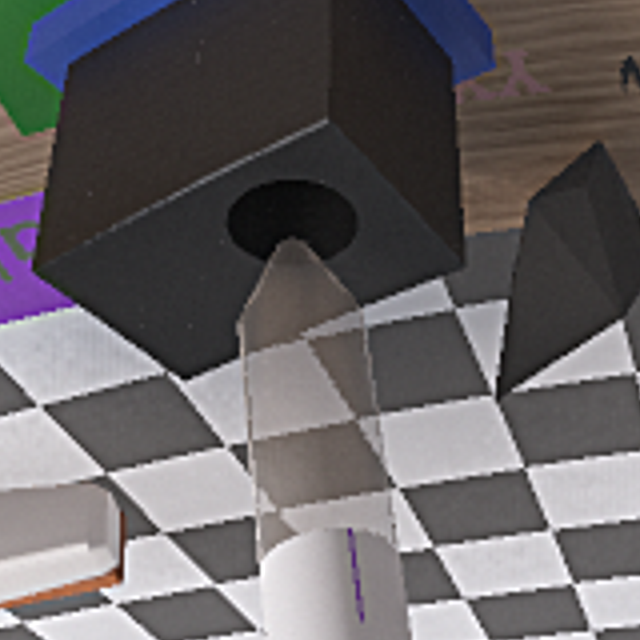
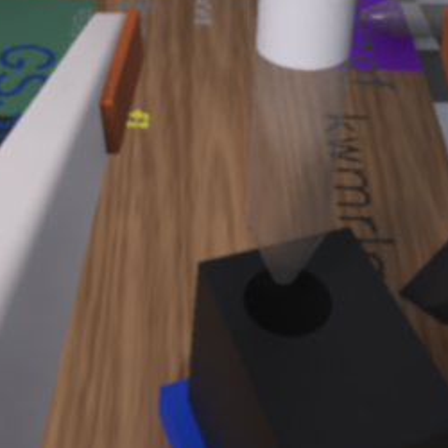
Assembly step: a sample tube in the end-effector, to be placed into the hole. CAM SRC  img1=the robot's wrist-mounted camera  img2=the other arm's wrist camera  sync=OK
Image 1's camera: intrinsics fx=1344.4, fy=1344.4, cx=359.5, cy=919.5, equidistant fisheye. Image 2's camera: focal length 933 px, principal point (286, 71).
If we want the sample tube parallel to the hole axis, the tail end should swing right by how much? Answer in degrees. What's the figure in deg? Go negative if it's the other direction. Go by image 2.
+3
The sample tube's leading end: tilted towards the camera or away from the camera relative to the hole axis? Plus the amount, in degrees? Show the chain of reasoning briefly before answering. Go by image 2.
If it were straight, the sample tube would be seen about 42° from end-on
It's seen about 48° from end-on
Its tail end leans 48 - 42 = 6° away from the camera, so its leading end points towards the camera
=> towards, 6°
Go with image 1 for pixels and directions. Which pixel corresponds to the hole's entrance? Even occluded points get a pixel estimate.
(292, 224)
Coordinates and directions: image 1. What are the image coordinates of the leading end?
(291, 248)
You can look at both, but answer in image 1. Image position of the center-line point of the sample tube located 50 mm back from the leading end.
(324, 518)
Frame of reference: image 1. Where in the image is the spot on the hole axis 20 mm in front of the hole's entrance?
(289, 323)
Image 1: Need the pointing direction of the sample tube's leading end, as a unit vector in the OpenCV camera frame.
[-0.11, -0.95, 0.29]
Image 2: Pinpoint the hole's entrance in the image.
(287, 300)
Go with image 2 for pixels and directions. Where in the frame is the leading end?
(283, 277)
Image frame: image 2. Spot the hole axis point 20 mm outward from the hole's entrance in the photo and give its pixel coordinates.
(298, 237)
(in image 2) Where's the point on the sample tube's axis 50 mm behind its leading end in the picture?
(300, 80)
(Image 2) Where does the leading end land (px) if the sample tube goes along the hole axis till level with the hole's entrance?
(280, 298)
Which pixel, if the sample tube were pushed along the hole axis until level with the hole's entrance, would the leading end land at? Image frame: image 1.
(292, 216)
